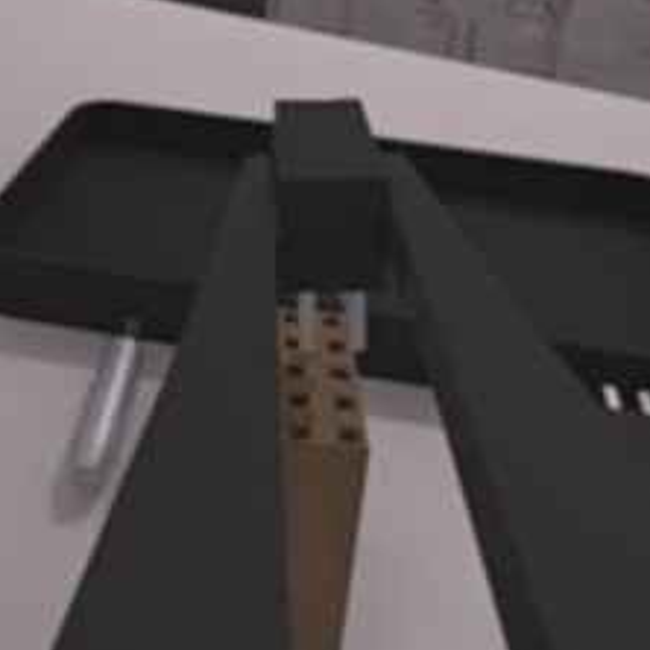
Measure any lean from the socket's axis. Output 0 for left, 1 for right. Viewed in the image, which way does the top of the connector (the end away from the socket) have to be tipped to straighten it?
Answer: 1
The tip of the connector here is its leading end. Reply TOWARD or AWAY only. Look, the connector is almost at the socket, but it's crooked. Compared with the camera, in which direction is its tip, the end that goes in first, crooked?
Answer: TOWARD
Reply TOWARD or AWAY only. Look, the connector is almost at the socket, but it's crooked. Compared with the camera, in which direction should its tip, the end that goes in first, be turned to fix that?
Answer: AWAY
